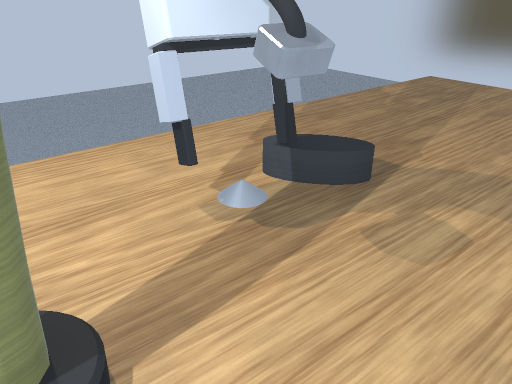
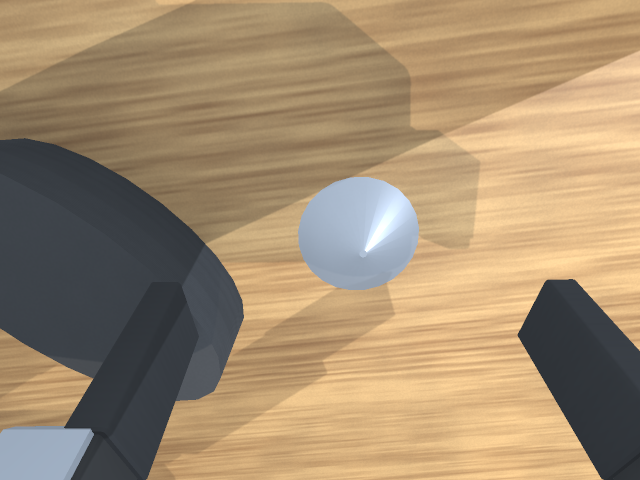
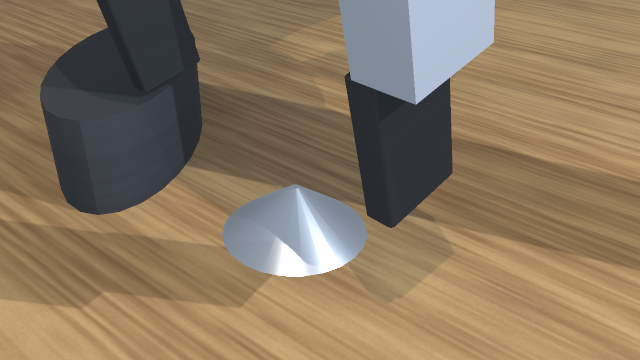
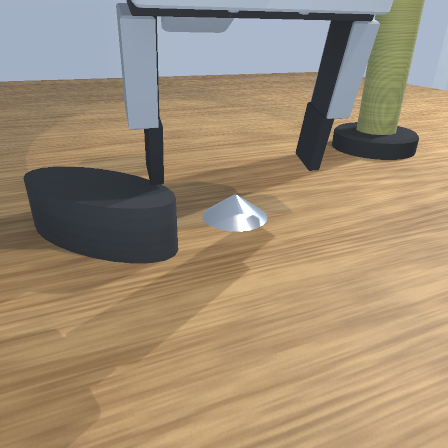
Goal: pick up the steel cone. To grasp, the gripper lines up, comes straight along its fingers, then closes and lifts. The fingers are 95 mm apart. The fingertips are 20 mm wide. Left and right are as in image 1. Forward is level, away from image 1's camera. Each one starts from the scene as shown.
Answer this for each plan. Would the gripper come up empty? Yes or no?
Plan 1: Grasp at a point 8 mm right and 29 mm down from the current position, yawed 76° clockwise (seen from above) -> Yes
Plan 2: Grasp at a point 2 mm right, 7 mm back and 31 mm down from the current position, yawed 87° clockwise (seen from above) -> Yes
